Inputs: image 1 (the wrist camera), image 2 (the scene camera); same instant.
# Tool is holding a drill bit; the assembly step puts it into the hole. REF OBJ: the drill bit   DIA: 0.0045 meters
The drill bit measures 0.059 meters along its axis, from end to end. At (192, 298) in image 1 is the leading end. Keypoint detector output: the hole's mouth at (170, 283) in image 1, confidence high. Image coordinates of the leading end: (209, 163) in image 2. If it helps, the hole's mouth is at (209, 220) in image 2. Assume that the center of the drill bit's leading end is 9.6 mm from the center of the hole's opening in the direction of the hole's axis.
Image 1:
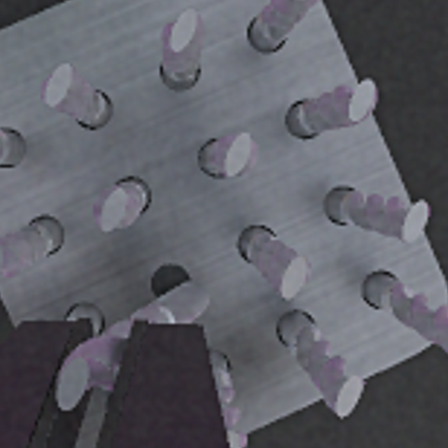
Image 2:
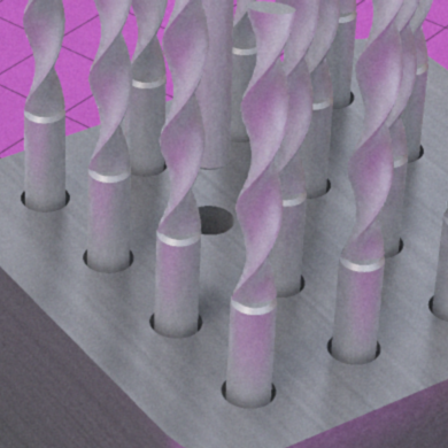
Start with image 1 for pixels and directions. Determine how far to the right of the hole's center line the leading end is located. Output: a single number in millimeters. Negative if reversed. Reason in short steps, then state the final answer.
Leading end at (192, 298), hole at (170, 283)
Gap along the axis ≈ 9.6 mm
Pushed straight in, it lands at (191, 289)
Its miss has a component of 20.1 px right
Scale that way ≈ 7.22 px/mm
Offset = 20.1 / 7.22 = 2.8 mm
Final answer: 2.8
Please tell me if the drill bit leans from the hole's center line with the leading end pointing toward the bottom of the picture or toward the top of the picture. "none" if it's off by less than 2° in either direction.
none
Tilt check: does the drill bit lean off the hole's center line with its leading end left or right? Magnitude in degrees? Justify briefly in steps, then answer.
Leading end at (192, 298)
50 mm back along its center line: (101, 363)
If it were straight, that would be at (204, 371)
The difference has a component of 102.4 px left
At about 11.98 px/mm, that's 102.4 / 11.98 = 8.5 mm
Its back end leans asin(8.5 / 50) = 10° that way, so its leading end points right
Final answer: right, 10°
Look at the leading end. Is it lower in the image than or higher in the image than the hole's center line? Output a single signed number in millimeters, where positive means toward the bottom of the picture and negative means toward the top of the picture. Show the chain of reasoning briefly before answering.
Leading end at (192, 298), hole at (170, 283)
Gap along the axis ≈ 9.6 mm
Pushed straight in, it lands at (191, 289)
Its miss has a component of 6.3 px toward the bottom of the picture
Scale that way ≈ 7.15 px/mm
Offset = 6.3 / 7.15 = 0.9 mm
Final answer: 0.9
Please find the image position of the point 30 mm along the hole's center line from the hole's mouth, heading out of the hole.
(170, 313)
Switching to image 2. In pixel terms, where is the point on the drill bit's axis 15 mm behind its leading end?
(211, 31)
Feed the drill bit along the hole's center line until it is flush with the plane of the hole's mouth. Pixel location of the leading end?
(205, 235)
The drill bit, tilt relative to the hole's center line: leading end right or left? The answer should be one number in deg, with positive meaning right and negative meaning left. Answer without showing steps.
1
